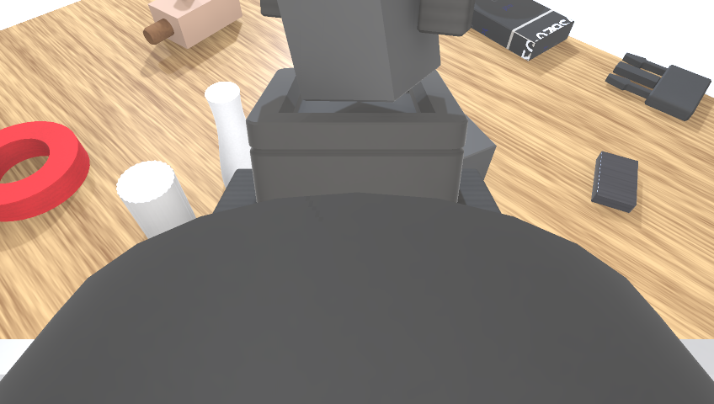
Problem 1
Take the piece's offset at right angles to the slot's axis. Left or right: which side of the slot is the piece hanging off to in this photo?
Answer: right
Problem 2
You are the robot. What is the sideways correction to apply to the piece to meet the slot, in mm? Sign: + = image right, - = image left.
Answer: -3.6 mm
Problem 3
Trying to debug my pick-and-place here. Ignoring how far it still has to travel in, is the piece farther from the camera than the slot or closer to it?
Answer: Closer
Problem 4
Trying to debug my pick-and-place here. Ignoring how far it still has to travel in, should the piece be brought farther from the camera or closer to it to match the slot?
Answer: Farther
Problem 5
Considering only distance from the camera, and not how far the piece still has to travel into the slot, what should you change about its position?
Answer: Move it farther from the camera
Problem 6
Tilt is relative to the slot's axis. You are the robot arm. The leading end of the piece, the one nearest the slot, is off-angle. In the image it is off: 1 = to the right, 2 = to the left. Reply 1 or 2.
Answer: 1
